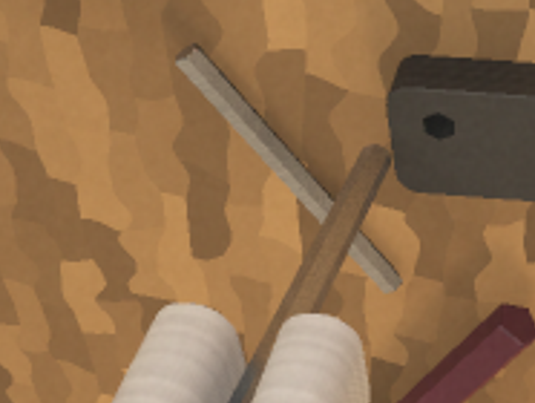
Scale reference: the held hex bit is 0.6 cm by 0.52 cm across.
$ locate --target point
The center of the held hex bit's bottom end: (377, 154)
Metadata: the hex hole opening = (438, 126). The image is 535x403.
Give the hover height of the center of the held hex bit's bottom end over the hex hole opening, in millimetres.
8.2 mm
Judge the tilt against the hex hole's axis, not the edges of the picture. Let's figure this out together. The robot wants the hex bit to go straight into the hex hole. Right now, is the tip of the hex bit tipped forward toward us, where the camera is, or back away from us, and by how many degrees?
Back away from us, 2 degrees.
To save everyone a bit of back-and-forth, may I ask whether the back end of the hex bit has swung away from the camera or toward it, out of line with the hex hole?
Toward
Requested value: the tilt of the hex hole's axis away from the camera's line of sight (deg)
41 degrees
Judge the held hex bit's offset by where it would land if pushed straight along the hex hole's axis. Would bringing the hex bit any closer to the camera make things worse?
No
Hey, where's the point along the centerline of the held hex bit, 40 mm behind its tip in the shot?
(301, 305)
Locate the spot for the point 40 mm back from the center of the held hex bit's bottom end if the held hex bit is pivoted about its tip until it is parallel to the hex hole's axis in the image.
(323, 317)
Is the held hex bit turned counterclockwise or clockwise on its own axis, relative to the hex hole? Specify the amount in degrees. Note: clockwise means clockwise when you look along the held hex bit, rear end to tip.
Can't tell exactly from this view: probably between 7 degrees clockwise and 22 degrees counterclockwise. A closer look or another angle would help.
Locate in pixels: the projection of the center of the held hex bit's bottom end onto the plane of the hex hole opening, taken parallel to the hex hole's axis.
(386, 126)
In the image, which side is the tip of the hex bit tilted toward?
Right
